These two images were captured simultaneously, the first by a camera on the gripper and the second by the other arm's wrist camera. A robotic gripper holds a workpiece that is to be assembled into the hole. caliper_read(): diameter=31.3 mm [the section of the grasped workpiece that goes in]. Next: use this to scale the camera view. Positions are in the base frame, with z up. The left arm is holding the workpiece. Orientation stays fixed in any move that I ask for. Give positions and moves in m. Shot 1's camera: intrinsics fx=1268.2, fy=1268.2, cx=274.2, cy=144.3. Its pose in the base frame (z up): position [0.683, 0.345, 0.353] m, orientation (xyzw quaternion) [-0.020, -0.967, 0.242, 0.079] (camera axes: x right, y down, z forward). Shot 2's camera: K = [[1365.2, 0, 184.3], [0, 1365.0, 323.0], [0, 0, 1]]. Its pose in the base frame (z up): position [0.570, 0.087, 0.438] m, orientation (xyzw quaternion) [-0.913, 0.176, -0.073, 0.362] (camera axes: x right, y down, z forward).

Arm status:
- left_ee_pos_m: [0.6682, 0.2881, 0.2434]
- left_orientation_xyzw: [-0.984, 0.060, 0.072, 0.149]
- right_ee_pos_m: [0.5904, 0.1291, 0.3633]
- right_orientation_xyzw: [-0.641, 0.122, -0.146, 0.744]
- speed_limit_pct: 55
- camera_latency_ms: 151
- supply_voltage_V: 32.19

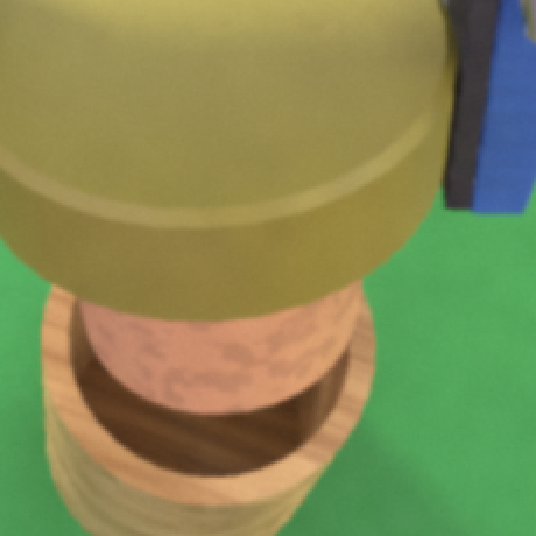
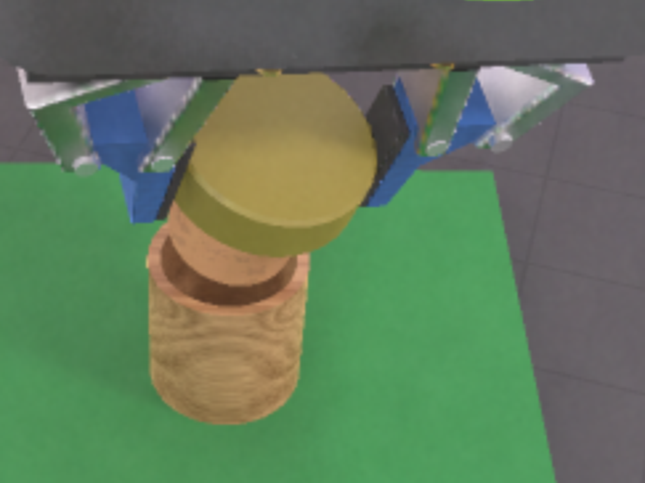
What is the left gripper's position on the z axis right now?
0.2434

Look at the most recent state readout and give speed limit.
55%
